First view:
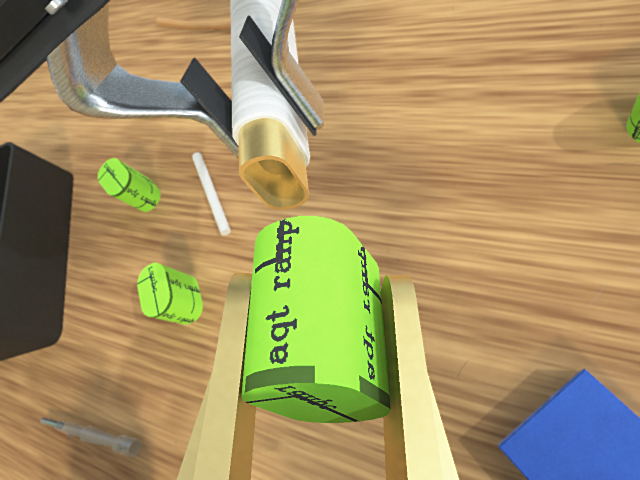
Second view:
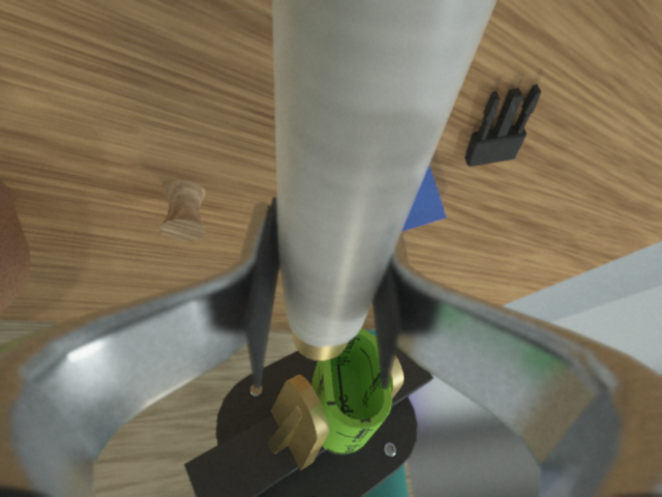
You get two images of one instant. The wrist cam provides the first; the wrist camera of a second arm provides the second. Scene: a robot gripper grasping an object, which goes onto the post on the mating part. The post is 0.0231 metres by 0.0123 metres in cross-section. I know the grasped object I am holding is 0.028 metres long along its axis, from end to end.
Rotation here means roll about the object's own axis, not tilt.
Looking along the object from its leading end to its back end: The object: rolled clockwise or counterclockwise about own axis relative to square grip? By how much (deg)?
27 deg clockwise
